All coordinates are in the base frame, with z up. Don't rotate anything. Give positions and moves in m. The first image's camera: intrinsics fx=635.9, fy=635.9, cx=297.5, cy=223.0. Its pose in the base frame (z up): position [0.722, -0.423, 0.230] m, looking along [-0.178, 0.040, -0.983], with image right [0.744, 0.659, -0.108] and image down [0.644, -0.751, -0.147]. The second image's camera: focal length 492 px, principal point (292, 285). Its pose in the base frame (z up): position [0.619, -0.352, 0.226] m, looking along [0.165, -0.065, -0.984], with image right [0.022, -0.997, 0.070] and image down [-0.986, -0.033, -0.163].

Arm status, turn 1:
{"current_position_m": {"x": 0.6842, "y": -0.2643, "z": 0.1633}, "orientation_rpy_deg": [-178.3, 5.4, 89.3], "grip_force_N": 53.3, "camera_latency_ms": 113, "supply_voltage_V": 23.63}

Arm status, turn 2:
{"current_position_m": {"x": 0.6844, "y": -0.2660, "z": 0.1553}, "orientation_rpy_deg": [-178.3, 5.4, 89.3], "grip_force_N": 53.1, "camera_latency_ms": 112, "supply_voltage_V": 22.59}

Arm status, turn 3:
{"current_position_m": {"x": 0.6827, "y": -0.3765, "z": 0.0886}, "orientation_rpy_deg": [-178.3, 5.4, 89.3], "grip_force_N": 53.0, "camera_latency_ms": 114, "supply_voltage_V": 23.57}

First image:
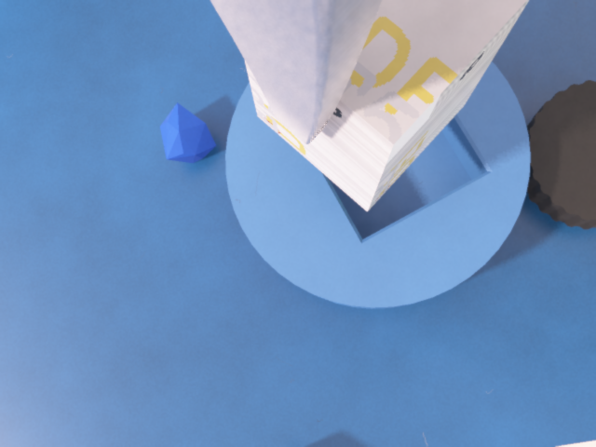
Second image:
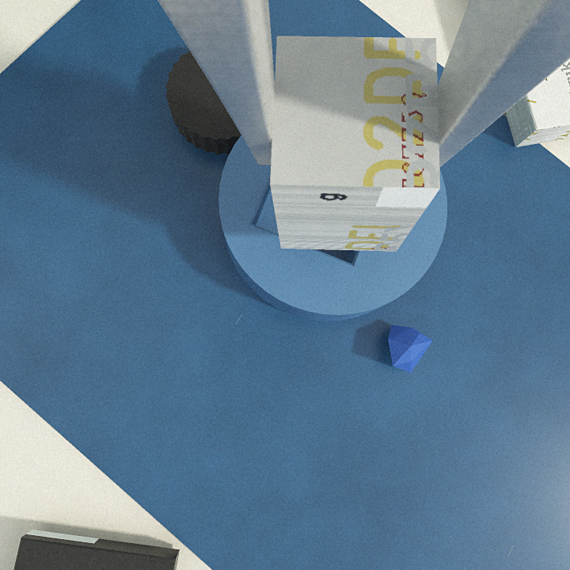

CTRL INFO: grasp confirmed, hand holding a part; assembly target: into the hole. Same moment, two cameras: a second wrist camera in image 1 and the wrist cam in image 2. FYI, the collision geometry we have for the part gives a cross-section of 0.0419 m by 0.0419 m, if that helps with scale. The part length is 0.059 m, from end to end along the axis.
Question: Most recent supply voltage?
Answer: 23.57 V
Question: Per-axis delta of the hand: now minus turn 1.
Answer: {"x": -0.0015, "y": -0.1122, "z": -0.0747}
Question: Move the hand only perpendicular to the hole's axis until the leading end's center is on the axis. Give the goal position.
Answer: {"x": 0.6917, "y": -0.3729, "z": 0.0886}
